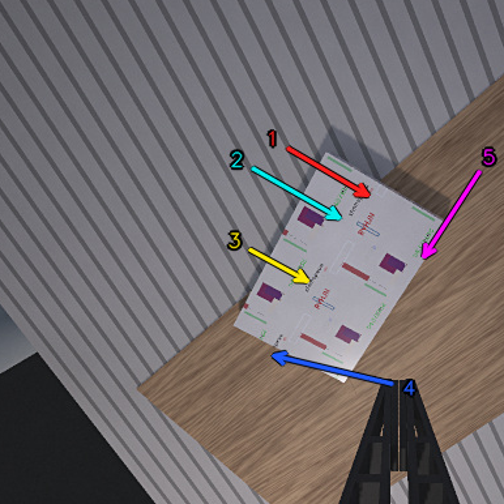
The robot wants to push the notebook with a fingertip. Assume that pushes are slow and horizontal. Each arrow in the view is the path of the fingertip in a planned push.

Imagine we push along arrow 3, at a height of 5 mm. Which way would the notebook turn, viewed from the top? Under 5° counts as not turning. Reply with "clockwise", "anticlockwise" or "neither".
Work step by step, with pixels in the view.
The push goes from [250, 249] to [306, 280].
In the view, it goes mostly right.
The center of mass is at [337, 273].
The push's line passes below the center of mass.
Pushing right, below the center of mass, turns it counterclockwise.
Answer: anticlockwise
